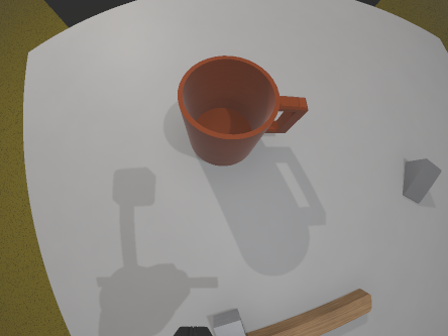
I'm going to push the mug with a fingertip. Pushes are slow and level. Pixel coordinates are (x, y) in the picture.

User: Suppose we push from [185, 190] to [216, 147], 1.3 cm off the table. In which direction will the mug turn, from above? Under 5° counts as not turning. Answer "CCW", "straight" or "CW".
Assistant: straight
